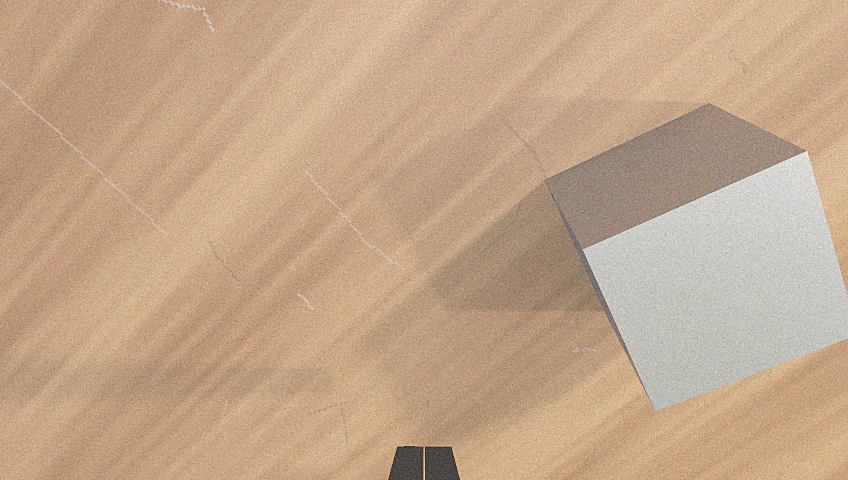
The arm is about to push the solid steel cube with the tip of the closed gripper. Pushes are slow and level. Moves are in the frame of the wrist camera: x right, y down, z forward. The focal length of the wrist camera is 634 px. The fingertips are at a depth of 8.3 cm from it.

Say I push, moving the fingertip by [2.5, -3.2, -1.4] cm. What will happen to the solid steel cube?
It slides, and turns clockwise by about 40° (seen from above).
